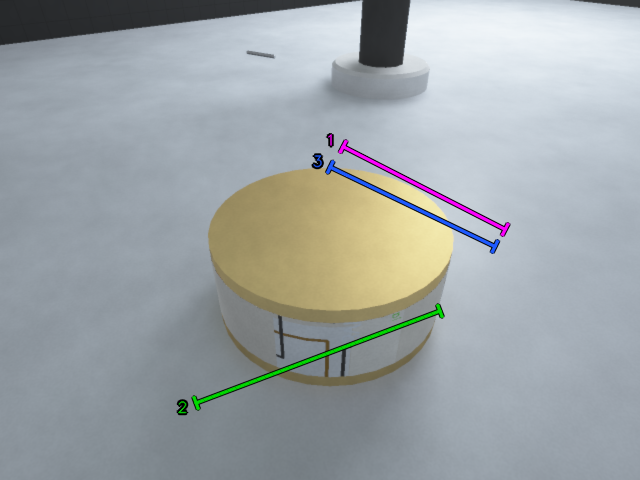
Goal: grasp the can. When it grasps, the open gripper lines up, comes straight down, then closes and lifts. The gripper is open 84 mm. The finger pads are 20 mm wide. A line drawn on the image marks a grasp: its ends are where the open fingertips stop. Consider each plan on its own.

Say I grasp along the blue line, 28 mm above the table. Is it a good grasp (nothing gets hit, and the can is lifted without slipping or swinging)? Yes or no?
No

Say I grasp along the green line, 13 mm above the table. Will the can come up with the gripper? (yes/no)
no
